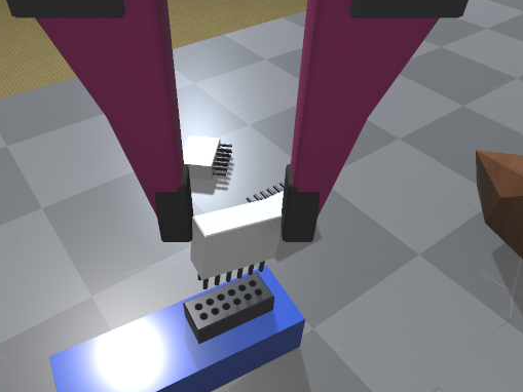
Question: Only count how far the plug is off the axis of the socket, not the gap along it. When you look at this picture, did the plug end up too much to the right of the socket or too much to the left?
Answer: right
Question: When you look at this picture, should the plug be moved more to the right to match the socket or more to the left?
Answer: left
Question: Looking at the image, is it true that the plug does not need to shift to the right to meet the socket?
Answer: Yes
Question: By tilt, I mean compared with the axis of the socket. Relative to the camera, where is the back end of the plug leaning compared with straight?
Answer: Away from the camera
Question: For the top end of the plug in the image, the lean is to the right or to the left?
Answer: right
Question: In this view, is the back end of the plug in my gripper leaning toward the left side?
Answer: No
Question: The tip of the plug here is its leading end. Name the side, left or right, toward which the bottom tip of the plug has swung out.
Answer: left
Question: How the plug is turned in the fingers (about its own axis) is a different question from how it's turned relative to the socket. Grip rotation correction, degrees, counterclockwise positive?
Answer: -26.9°
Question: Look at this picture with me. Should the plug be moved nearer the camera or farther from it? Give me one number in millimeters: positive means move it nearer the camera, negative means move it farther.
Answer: +3.7 mm
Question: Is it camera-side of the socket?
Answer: No.
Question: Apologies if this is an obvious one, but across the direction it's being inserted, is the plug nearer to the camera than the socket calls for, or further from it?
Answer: further
